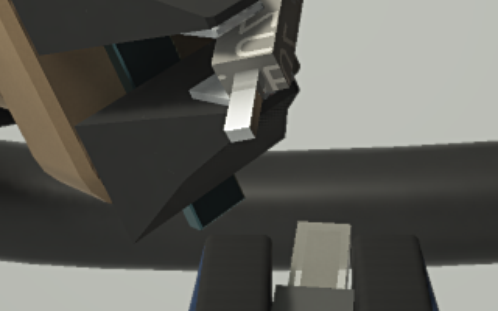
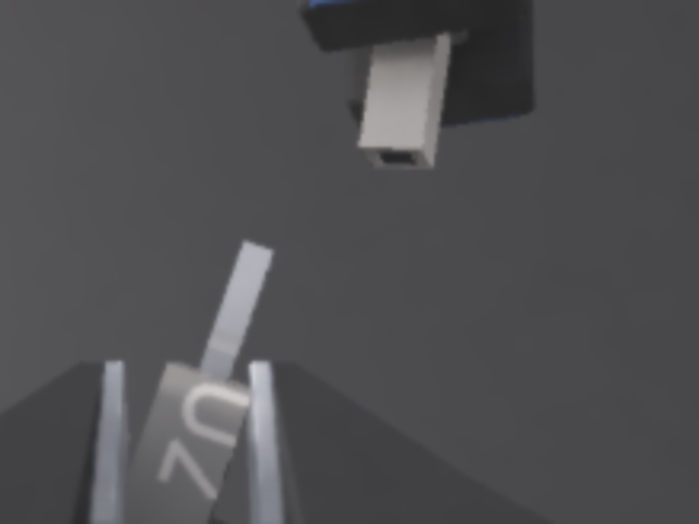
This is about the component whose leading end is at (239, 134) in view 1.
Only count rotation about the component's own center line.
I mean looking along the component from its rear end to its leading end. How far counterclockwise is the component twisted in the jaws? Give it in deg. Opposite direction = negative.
+6
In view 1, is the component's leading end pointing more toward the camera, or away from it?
Toward
